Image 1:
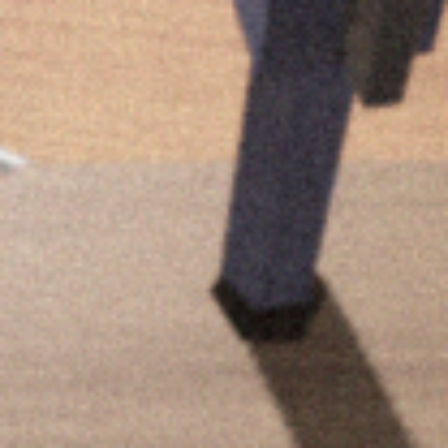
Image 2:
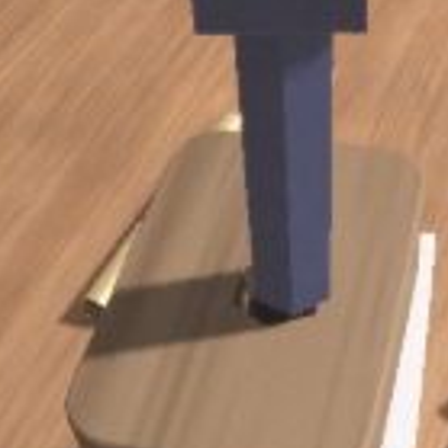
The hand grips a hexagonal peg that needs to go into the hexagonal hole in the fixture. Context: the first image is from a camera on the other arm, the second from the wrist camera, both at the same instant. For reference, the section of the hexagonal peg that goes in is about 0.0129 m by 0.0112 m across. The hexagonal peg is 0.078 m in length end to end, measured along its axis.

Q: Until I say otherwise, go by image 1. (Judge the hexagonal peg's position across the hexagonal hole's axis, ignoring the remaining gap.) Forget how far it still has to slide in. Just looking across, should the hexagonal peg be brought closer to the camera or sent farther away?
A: closer

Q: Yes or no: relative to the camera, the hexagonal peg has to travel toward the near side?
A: Yes

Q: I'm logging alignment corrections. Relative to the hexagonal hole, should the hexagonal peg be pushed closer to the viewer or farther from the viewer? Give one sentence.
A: It should be pushed closer to the viewer.

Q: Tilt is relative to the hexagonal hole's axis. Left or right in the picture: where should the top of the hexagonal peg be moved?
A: Left

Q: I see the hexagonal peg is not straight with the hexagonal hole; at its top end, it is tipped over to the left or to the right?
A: It is tipped to the right.

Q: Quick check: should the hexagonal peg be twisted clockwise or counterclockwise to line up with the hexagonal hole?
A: clockwise

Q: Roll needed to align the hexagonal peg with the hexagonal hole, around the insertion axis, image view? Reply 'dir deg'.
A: cw 12

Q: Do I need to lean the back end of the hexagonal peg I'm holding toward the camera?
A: Yes.

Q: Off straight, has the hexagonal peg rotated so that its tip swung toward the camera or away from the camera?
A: Toward the camera

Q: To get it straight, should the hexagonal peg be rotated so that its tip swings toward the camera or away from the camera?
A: Away from the camera
